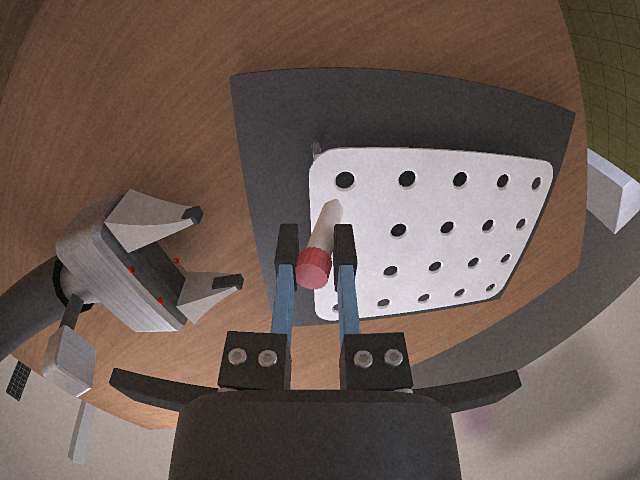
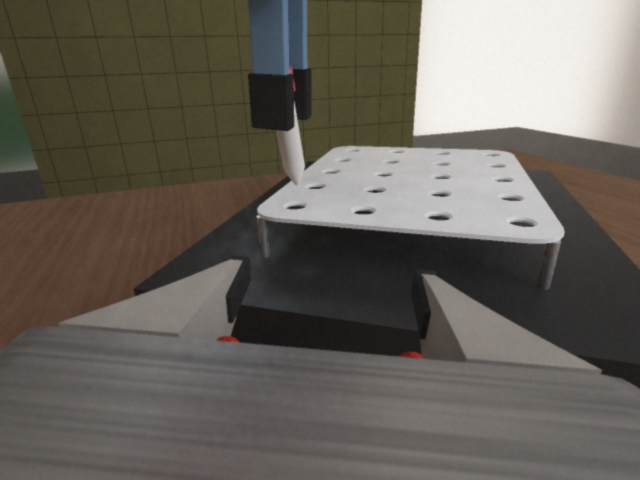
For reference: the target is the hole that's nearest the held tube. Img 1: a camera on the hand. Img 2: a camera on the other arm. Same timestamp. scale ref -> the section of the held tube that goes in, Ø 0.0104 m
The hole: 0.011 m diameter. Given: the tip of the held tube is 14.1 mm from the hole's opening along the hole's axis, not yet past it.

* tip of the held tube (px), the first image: (336, 200)
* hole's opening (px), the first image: (345, 181)
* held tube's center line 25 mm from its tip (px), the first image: (326, 228)
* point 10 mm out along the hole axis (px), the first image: (348, 189)
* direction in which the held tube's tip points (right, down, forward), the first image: [0.21, -0.61, 0.77]
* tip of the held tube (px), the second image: (297, 183)
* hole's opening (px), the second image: (295, 205)
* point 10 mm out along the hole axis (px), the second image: (294, 187)
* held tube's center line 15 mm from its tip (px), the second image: (292, 157)
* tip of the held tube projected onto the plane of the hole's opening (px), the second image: (298, 210)
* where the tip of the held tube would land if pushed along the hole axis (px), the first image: (332, 188)

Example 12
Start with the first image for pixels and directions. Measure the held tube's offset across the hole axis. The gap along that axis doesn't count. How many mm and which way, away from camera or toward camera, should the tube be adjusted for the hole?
2.0 mm toward the camera.

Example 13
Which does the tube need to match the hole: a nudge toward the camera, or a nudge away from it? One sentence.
It needs a nudge toward the camera.

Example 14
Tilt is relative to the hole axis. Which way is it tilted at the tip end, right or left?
right

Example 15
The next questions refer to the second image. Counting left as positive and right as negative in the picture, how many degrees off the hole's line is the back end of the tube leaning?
6°

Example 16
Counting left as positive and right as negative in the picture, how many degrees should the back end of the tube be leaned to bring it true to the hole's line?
-6°
